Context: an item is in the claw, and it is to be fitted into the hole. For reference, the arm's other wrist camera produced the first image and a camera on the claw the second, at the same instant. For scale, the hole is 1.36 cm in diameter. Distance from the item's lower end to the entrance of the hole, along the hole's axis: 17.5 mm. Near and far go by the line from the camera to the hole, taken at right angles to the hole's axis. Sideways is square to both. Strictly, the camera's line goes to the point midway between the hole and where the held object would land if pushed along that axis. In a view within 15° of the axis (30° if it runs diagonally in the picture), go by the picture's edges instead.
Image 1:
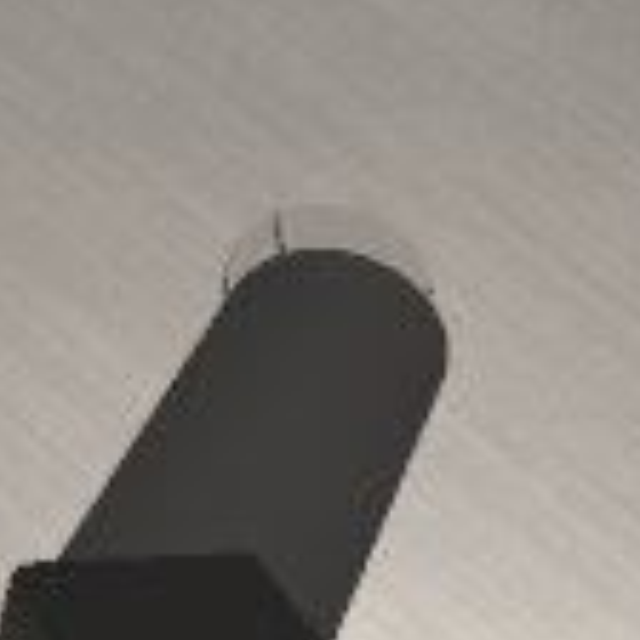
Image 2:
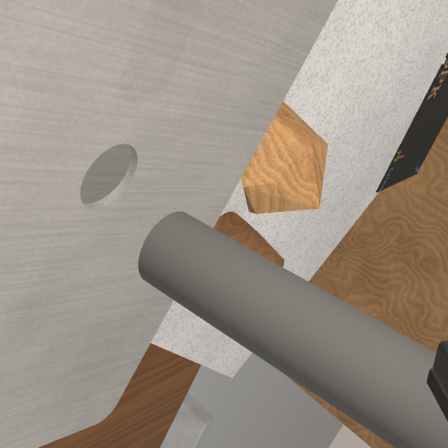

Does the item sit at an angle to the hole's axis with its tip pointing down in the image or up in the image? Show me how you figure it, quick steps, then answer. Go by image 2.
Tip at [166, 247]
30 mm back along its center line: [317, 340]
If it were straight, that would be at [309, 364]
The difference has a component of 24.0 px up in the image
At about 6.94 px/mm, that's 24.0 / 6.94 = 3.5 mm
Its back end leans asin(3.5 / 30) = 7° that way, so its tip points down in the image
Final answer: down

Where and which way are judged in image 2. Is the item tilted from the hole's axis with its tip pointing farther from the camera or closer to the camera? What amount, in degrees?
7° farther

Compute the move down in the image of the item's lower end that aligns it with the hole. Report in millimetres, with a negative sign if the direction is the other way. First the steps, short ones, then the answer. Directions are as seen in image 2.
Tip at [166, 247], hole at [109, 176]
Gap along the axis ≈ 17.5 mm
Pushed straight in, it lands at [98, 191]
Its miss has a component of 18.6 px down in the image
Scale that way ≈ 5.59 px/mm
Offset = 18.6 / 5.59 = 3.3 mm
Final answer: -3.3
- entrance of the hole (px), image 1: [325, 293]
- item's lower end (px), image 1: [331, 341]
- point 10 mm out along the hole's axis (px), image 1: [301, 330]
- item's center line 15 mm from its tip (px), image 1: [275, 445]
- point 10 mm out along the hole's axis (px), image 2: [147, 207]
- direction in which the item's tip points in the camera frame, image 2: [-0.71, -0.39, 0.59]
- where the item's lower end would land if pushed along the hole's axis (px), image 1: [370, 274]

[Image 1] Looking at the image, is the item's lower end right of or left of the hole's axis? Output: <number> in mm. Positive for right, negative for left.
+1.8

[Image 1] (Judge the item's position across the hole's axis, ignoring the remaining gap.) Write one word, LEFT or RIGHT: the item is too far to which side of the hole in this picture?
RIGHT
